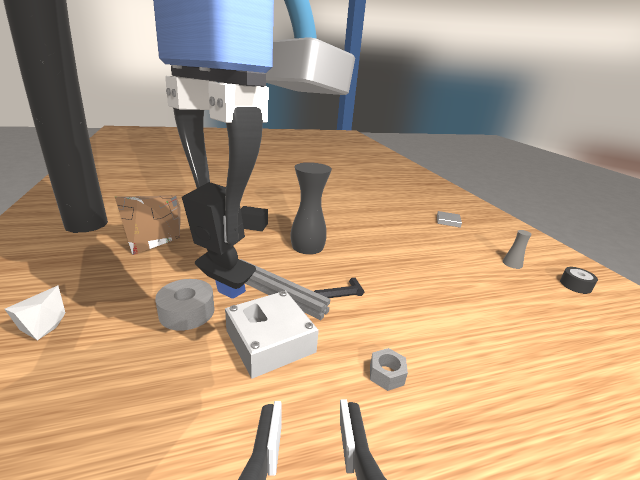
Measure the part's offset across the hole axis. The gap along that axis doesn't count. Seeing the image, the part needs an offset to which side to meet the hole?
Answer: The right
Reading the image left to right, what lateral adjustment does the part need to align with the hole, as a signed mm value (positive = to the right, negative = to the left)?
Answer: +17.4 mm
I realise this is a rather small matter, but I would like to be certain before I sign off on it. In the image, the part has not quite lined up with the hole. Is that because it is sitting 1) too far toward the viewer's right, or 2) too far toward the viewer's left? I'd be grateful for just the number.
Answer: 2
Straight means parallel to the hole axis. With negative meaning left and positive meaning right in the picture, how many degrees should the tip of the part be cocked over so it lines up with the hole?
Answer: -6°
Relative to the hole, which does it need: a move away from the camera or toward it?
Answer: away
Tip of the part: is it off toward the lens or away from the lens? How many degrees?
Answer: Away from the lens, 7°
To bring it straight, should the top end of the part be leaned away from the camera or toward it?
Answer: Lean it 7 degrees away from the camera.
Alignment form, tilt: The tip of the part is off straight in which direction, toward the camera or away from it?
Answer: The tip is off straight by 7° away from the camera.
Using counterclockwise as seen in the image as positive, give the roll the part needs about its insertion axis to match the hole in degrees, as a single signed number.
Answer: -28
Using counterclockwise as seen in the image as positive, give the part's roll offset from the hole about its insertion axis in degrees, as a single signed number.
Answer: 28
